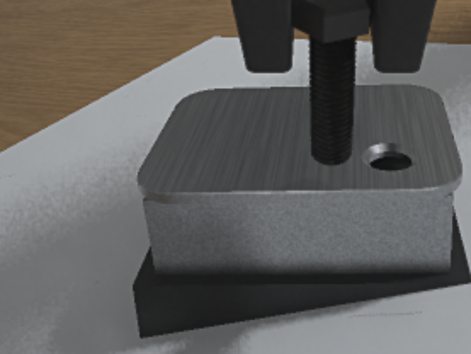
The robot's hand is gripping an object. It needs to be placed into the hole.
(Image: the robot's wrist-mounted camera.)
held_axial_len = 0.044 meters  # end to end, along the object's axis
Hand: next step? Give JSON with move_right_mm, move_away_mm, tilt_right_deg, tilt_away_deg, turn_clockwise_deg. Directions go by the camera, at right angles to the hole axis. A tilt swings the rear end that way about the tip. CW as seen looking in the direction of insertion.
{"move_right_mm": 14.5, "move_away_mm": 13.8, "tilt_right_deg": -3, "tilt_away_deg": 16, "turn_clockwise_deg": 0}
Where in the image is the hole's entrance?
(390, 156)
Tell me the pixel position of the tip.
(331, 152)
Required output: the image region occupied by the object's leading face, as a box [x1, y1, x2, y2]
[311, 138, 351, 166]
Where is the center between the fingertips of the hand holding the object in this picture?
(332, 45)
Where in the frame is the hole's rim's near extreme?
(391, 167)
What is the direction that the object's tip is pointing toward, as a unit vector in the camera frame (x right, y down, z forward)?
[0.00, 0.75, 0.66]
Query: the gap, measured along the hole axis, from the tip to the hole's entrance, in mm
9.1
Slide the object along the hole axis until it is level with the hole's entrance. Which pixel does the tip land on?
(333, 185)
